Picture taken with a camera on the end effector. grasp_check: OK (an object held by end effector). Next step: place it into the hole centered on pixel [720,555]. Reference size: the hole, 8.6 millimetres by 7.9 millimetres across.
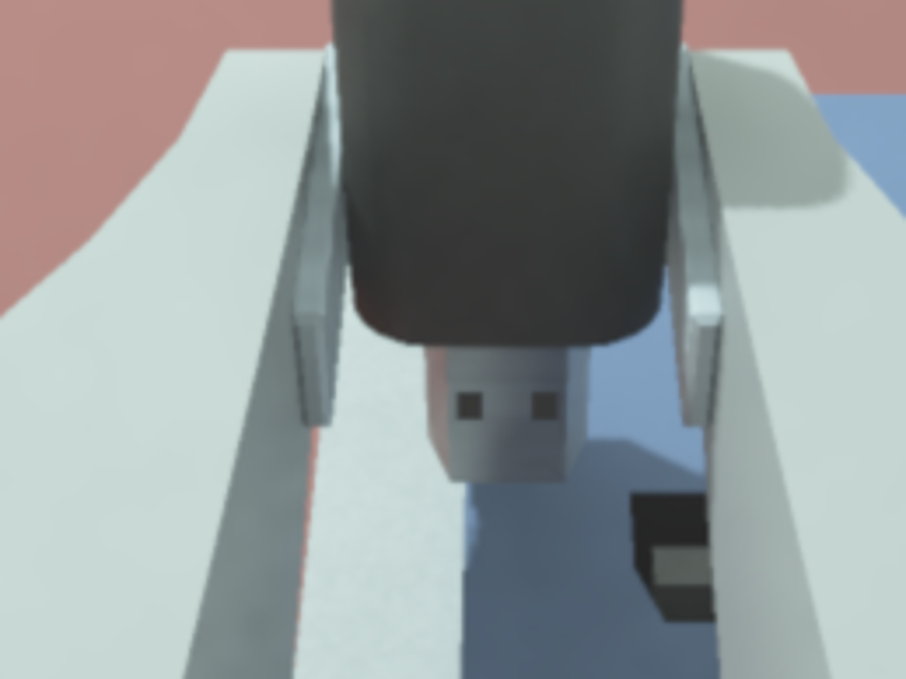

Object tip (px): (507, 429)
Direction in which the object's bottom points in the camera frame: [0.00, 0.79, 0.61]
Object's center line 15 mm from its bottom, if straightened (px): (507, 204)
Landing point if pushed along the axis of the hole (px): (507, 471)
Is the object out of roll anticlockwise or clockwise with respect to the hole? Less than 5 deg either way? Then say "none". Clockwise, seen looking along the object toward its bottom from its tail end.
none
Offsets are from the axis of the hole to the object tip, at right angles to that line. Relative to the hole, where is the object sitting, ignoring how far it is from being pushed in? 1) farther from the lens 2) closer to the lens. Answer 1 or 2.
1
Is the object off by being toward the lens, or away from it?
Away from the lens, 4.4 mm.
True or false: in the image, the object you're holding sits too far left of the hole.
True
